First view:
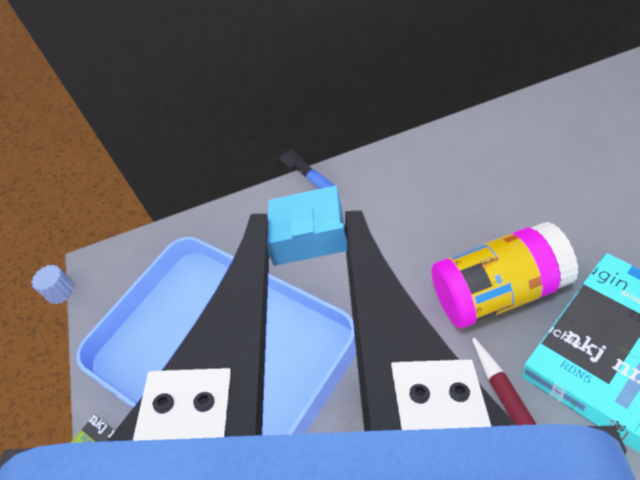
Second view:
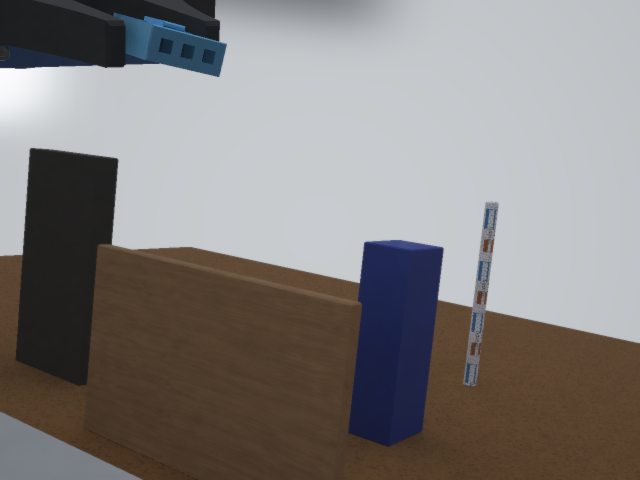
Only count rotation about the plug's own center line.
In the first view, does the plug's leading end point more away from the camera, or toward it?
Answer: away
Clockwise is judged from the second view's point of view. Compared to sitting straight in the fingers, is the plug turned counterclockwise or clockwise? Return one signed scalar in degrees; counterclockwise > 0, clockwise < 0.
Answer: -13
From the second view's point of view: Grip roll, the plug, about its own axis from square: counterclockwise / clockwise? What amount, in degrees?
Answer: clockwise, 13°
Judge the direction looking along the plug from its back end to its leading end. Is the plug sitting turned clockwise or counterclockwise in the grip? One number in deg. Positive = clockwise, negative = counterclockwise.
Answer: -13
